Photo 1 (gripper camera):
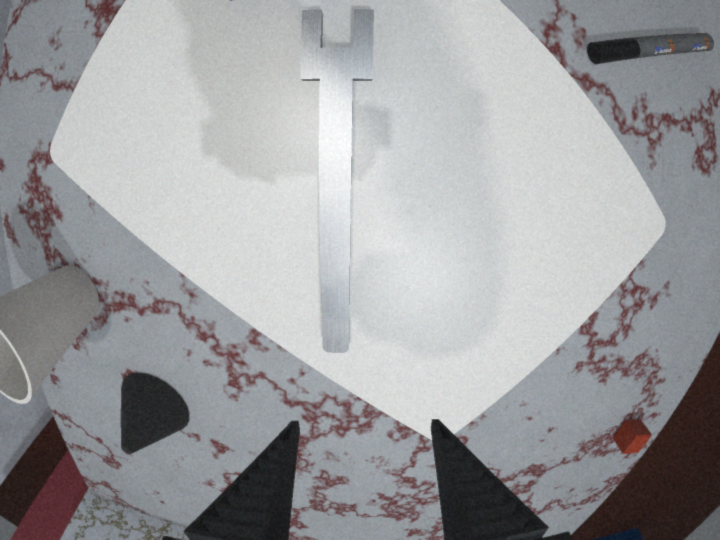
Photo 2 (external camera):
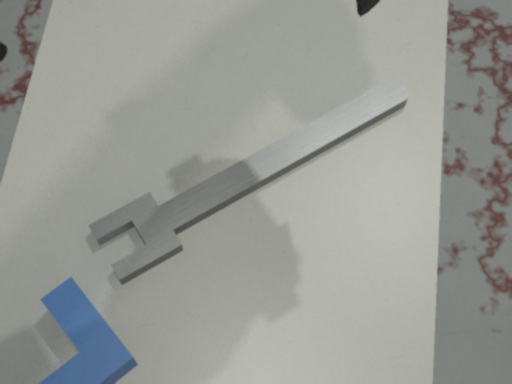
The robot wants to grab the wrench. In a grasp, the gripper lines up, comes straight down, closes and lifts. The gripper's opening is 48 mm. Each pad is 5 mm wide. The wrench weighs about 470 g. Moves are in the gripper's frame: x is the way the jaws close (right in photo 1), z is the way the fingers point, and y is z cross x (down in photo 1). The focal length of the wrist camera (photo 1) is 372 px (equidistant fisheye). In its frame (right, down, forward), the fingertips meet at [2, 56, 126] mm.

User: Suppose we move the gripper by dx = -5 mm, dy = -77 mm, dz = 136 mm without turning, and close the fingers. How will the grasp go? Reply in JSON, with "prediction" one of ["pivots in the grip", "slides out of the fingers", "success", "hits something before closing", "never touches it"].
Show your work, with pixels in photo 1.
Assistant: Open fingertips: [315, 163] and [392, 161]
Their height above the table: 8 mm
Way in: clear.
The fingers overlap it by 3 mm from their tips.
Width at the pads: 19 mm
Once gripped, the pads press on it about 5° from head-on.
Weight: about 470 g
Center of mass: [335, 176], 9 mm horizontally from the middle of where it's gripped
The pads can hold that.
Answer: {"prediction": "success"}
